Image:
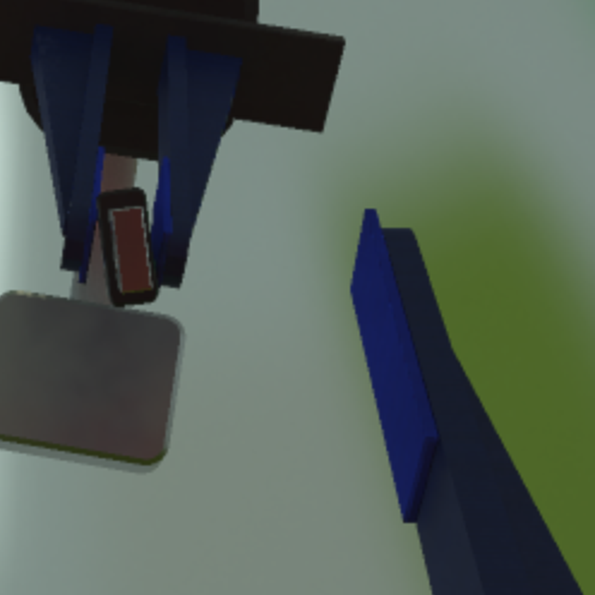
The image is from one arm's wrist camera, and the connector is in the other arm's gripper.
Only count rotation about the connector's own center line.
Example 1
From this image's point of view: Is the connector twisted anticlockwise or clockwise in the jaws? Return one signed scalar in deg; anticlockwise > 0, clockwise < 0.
17
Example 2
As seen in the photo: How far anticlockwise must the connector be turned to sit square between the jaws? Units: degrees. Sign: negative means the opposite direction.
-17
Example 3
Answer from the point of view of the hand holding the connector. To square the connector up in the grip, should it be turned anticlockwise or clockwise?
anticlockwise
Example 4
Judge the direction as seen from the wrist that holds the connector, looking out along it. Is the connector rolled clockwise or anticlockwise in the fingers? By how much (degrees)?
17 deg clockwise
